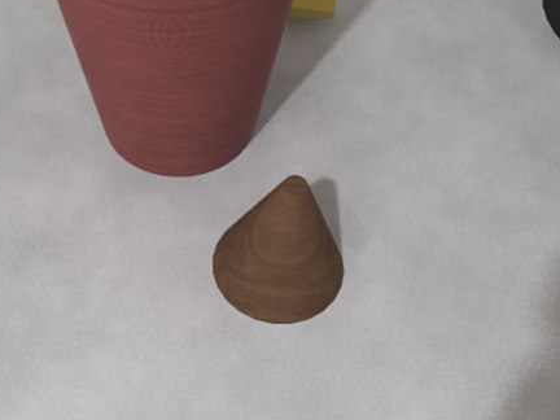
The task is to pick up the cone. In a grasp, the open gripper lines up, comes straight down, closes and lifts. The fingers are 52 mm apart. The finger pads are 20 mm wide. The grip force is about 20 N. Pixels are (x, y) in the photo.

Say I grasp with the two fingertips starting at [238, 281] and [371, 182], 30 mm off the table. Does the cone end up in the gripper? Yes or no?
Yes
